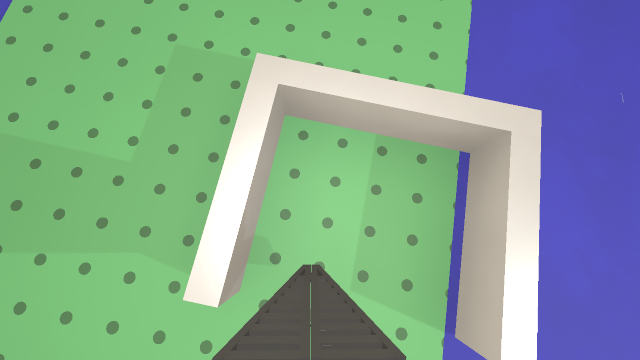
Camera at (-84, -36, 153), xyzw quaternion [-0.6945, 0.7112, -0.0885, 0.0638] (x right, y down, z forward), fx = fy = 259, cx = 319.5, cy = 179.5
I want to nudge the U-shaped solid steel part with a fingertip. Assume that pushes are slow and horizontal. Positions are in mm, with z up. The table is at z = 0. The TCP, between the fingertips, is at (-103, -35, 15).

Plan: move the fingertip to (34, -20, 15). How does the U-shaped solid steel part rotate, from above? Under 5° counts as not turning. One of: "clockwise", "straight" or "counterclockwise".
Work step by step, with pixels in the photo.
The push goes from (311, 275) to (281, 41).
In the photo, it goes mostly up.
The center of mass is at (377, 169).
The push's line passes left of the center of mass.
Pushing up, left of the center of mass, turns it clockwise.
Answer: clockwise

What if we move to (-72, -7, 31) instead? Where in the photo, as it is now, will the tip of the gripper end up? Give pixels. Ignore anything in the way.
(248, 212)
